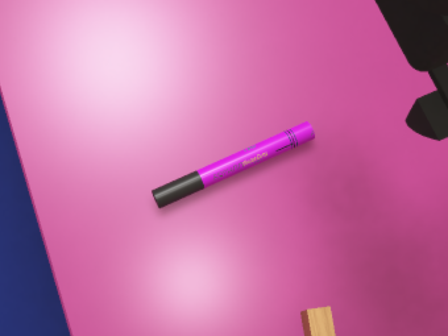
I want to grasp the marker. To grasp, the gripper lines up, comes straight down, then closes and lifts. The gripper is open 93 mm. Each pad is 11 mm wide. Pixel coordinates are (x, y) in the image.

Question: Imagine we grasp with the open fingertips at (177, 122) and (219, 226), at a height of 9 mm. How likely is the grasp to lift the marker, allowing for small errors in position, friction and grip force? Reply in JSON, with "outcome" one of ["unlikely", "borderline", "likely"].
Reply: {"outcome": "borderline"}
